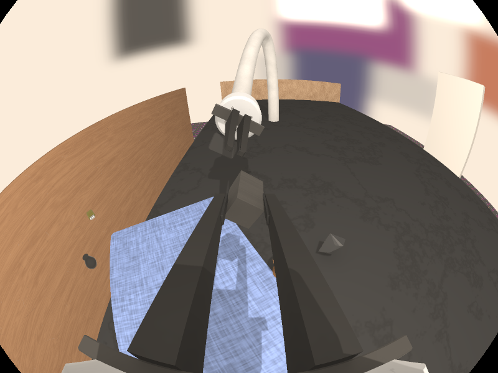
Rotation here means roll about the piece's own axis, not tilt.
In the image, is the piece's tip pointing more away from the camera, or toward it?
Away

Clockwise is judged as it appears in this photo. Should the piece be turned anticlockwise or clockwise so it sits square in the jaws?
Anticlockwise

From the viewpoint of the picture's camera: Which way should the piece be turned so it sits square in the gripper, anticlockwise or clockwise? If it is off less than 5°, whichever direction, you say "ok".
Anticlockwise
